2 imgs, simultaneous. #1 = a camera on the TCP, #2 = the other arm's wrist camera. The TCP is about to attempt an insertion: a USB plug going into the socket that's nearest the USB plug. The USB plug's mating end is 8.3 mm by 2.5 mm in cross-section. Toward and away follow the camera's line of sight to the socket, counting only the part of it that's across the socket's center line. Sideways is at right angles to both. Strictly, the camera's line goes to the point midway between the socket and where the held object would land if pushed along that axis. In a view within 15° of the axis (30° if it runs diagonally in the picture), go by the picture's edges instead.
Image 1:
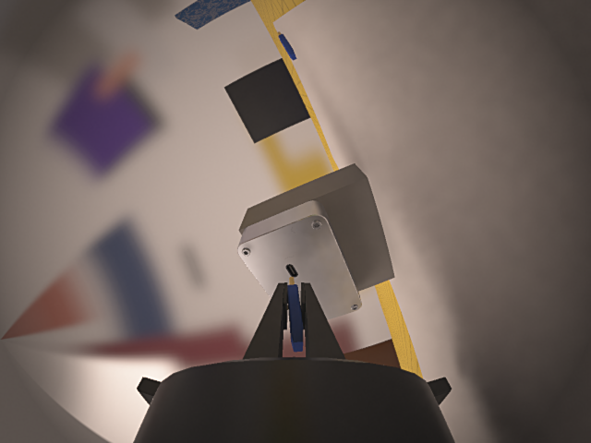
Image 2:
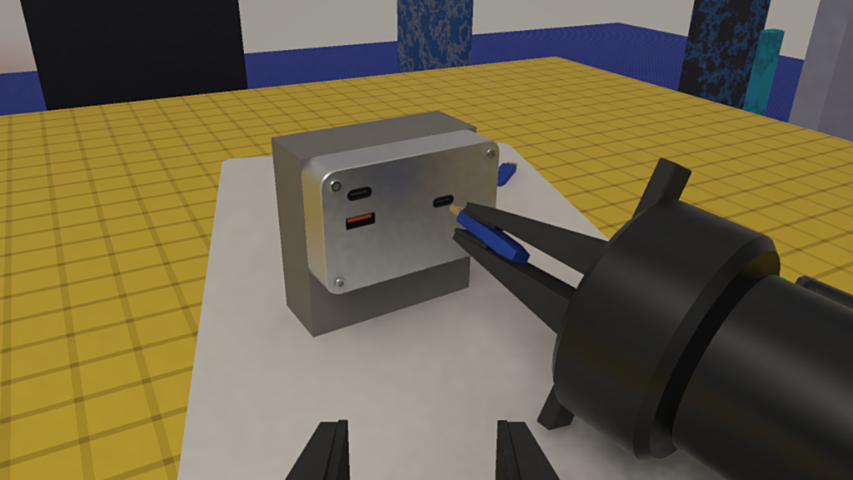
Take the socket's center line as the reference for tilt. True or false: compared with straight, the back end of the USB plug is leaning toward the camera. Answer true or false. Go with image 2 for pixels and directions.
false
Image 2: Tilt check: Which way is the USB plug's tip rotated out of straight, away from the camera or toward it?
The tip is rotated 2° toward the camera.
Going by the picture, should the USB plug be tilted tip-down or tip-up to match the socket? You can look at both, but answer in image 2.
tip-down
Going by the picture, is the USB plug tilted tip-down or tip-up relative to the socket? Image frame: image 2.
tip-up
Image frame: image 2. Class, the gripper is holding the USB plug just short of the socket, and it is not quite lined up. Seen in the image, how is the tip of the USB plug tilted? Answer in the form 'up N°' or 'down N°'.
up 4°
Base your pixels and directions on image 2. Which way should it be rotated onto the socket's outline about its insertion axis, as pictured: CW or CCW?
CCW
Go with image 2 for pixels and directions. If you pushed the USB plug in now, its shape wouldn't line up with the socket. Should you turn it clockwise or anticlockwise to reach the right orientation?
Turn it anticlockwise.
